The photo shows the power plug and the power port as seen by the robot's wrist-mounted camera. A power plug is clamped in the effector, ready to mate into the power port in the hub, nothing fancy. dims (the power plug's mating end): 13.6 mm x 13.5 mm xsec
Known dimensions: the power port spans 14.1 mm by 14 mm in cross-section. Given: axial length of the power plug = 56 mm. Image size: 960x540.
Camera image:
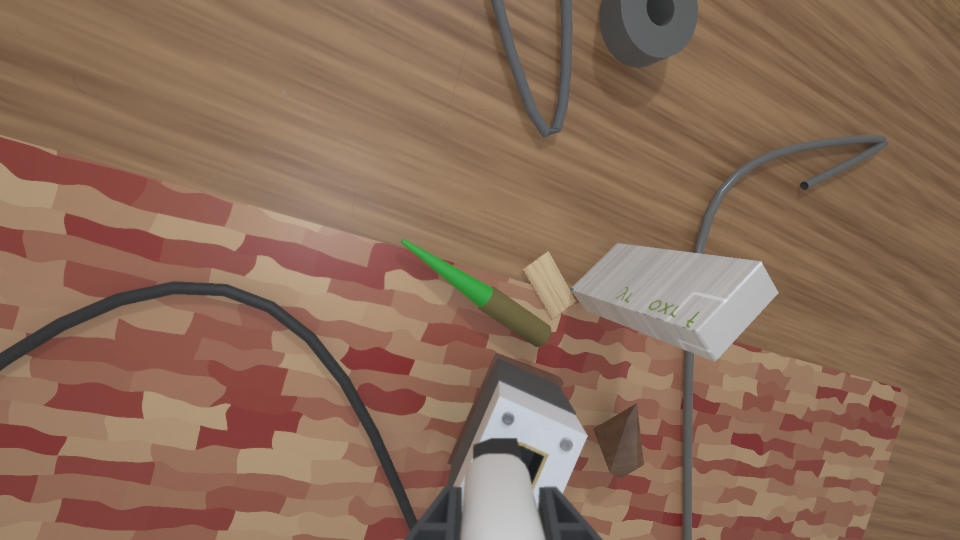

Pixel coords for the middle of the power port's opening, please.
(516, 466)
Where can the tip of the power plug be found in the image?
(495, 459)
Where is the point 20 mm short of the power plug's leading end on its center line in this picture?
(497, 489)
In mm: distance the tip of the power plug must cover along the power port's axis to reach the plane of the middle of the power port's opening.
11.0 mm
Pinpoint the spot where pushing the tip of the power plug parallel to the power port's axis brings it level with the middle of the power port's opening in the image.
(495, 446)
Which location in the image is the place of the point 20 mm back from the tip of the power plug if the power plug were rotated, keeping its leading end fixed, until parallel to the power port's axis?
(495, 488)
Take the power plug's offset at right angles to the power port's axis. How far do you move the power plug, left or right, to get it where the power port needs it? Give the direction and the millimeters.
6.8 mm right
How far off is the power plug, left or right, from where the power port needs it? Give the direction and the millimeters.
6.8 mm left
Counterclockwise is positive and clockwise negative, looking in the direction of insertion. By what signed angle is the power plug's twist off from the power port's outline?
+24°
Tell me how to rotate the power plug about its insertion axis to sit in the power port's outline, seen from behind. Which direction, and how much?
Clockwise, 24 degrees
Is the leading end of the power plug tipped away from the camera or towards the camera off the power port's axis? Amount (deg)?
1° towards
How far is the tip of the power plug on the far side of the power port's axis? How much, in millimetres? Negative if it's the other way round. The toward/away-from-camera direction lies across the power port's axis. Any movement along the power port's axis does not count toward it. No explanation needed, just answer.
-6.9
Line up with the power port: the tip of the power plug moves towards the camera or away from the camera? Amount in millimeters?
6.9 mm away
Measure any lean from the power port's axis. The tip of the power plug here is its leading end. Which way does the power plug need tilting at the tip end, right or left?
Right
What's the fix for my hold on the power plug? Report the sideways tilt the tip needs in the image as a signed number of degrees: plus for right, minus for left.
2°
